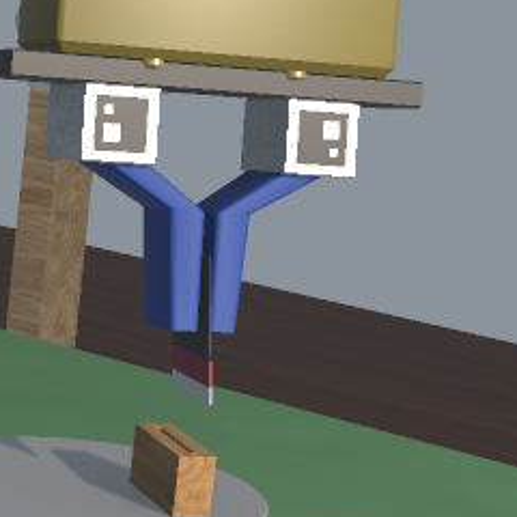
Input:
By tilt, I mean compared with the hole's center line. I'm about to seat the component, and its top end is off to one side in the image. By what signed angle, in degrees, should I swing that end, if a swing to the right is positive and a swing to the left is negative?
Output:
7°
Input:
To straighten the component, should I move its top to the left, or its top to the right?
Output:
Top to the right
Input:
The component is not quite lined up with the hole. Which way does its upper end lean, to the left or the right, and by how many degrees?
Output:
To the left, 7°
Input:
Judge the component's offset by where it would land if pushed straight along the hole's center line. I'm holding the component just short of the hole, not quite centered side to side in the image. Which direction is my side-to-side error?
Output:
Rightward.
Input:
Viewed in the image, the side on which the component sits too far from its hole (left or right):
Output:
Right
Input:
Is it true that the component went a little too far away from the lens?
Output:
No
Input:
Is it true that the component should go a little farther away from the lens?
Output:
Yes
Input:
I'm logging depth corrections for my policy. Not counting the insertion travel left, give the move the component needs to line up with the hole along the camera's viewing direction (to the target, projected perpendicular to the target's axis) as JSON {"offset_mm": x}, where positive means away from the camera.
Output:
{"offset_mm": 6}
